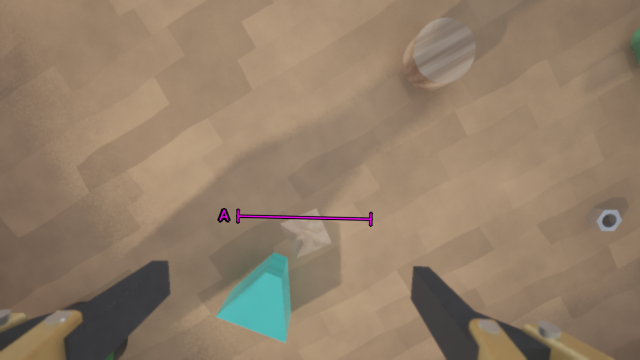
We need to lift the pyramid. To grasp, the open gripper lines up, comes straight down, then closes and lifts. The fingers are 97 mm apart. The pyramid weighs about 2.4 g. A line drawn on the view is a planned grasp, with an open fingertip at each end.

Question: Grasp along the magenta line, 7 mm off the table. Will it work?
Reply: No
